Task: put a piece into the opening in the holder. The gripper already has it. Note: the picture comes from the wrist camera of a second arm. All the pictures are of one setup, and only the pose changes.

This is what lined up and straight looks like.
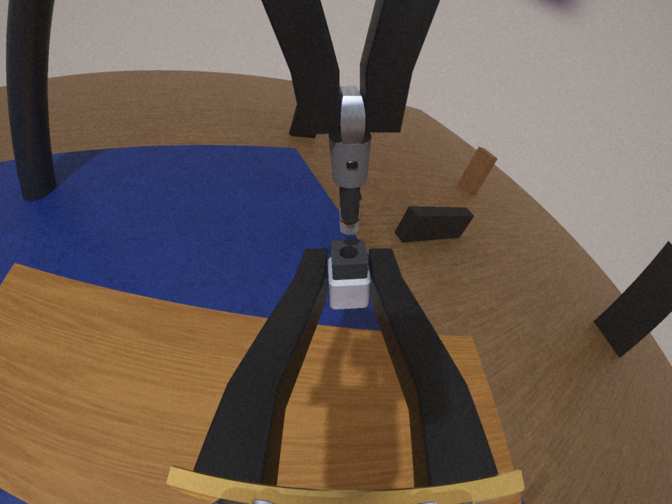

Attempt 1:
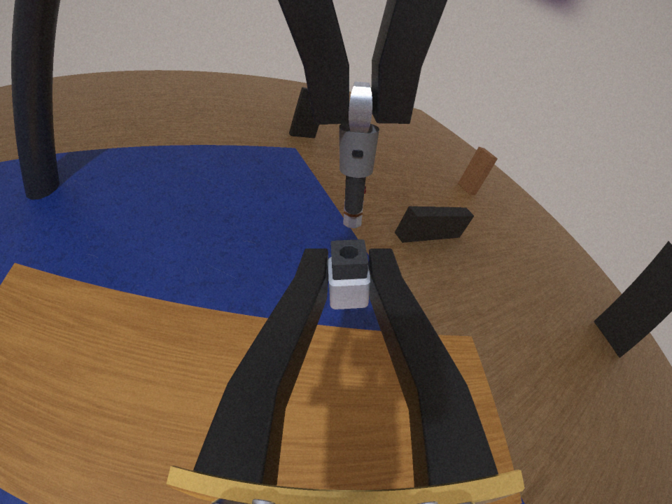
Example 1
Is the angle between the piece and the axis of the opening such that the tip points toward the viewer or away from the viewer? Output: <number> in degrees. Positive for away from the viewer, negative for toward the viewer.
-5
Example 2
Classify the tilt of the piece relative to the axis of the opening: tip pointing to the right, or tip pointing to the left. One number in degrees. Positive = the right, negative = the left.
-3
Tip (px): (352, 223)
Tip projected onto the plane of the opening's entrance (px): (351, 246)

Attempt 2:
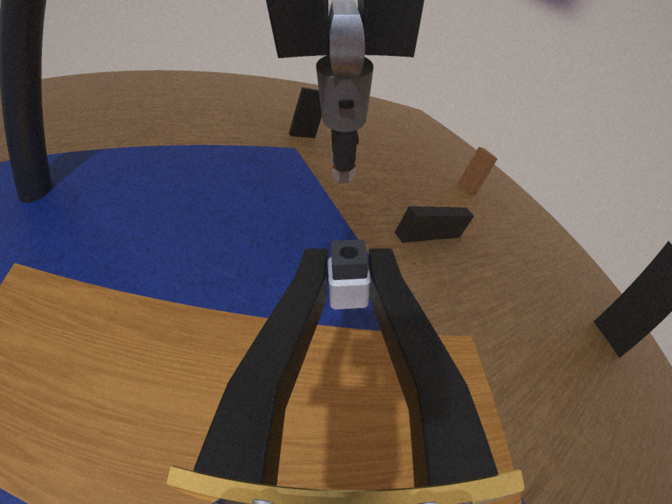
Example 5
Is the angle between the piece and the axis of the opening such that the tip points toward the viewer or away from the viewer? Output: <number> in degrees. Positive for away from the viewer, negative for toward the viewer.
+16
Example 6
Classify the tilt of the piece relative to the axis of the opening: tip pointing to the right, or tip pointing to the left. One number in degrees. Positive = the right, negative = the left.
-1
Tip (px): (343, 175)
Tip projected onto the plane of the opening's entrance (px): (343, 261)

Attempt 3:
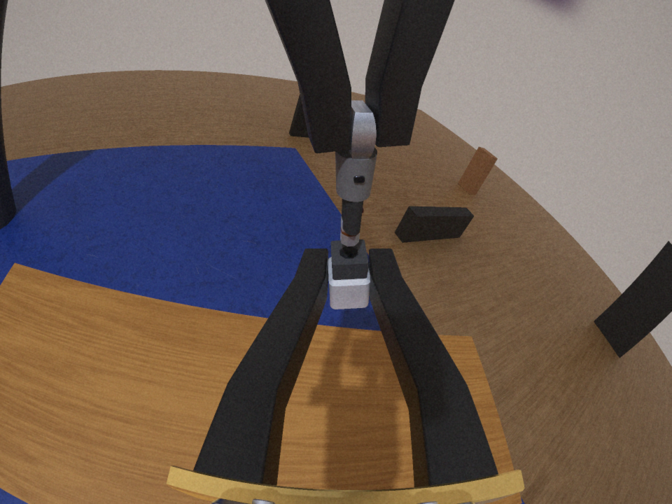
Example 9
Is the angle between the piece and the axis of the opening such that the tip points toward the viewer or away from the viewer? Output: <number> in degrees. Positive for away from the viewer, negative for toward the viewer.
-1
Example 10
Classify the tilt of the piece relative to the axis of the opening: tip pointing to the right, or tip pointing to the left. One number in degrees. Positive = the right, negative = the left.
-3
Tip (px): (349, 240)
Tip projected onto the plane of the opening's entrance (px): (349, 254)

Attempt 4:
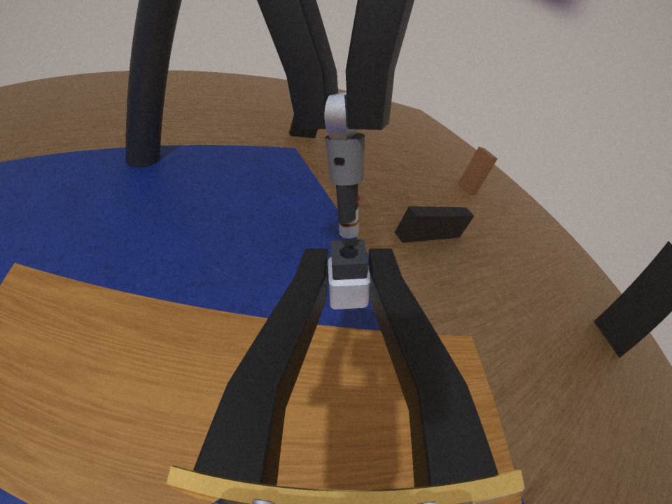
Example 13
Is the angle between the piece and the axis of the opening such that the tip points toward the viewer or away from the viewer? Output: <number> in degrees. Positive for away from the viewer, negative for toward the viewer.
-11
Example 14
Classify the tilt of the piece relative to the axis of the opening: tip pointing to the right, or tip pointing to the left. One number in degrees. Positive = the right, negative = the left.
+3
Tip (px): (349, 234)
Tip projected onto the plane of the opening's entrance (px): (348, 251)

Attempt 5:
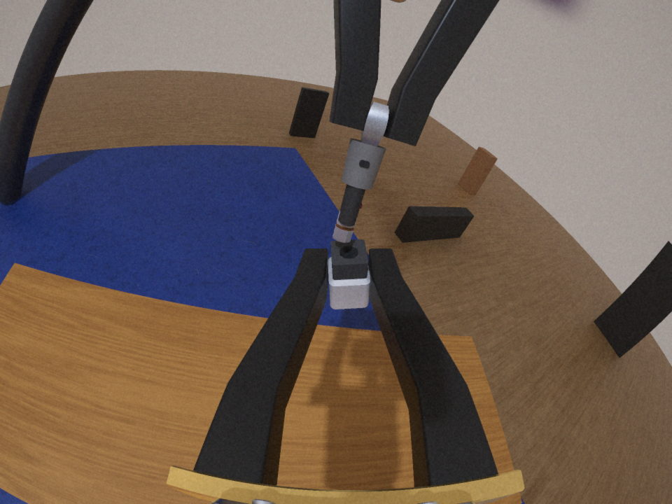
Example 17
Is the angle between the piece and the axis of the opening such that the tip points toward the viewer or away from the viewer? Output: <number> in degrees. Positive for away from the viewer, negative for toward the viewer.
-19
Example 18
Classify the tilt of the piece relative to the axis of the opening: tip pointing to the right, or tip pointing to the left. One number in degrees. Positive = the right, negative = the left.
-15
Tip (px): (341, 238)
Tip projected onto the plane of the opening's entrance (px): (341, 252)

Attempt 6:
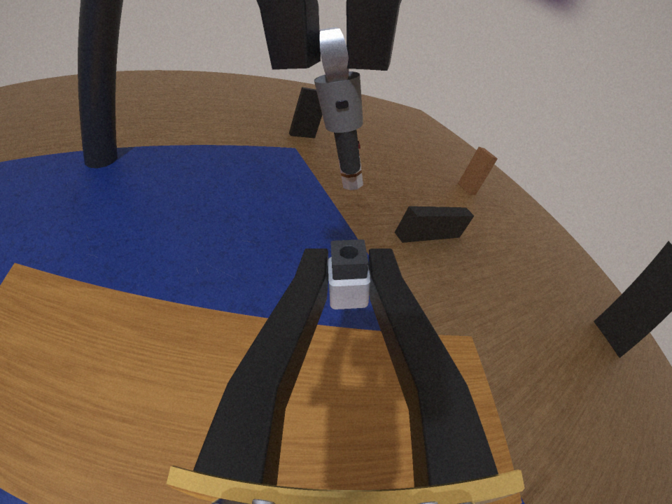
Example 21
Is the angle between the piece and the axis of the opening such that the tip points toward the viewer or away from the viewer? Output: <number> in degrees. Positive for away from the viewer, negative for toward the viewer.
+1
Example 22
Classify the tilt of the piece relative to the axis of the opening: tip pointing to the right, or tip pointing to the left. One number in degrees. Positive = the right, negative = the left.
+7
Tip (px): (352, 184)
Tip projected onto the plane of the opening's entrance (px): (351, 249)

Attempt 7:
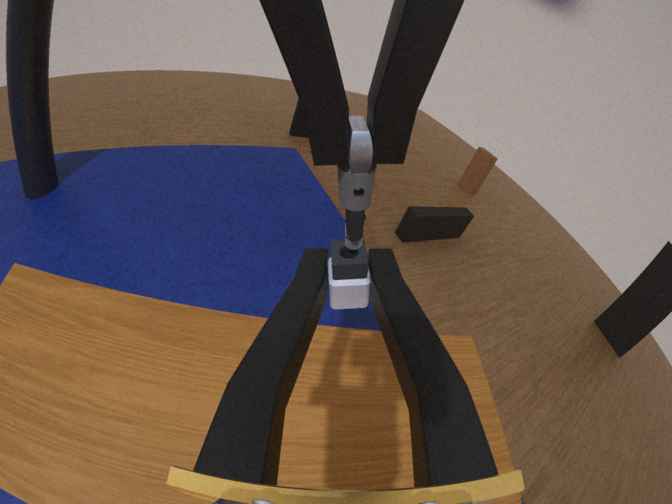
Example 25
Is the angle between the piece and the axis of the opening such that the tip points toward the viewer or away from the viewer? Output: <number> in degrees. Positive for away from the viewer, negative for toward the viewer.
+2
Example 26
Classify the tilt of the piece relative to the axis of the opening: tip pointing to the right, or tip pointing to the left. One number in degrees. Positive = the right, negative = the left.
-1
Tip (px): (353, 244)
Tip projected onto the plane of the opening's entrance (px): (353, 245)
